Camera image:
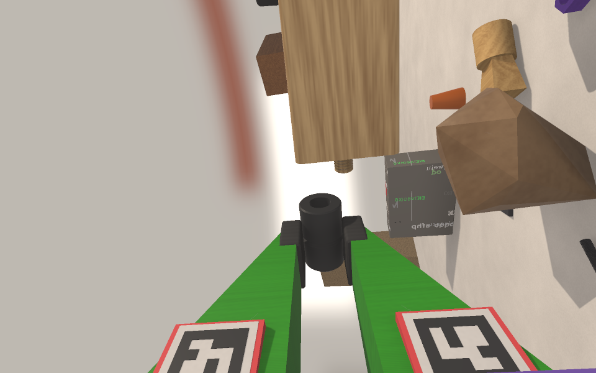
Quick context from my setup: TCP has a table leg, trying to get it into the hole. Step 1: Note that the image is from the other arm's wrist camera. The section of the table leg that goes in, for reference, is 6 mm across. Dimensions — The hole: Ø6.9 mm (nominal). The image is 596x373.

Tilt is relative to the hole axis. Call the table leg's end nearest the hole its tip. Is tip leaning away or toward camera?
away

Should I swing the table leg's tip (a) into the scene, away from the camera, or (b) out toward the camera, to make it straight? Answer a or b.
b

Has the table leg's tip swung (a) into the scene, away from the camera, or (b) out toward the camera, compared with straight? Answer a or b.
a

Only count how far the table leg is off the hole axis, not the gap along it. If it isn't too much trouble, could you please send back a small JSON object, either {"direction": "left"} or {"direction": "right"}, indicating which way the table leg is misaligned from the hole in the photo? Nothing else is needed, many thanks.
{"direction": "right"}

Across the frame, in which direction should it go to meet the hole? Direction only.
left

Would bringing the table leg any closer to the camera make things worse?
No

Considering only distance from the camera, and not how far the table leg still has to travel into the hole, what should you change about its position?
Move it closer to the camera

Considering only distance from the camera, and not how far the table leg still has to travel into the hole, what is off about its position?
It is too far from the camera
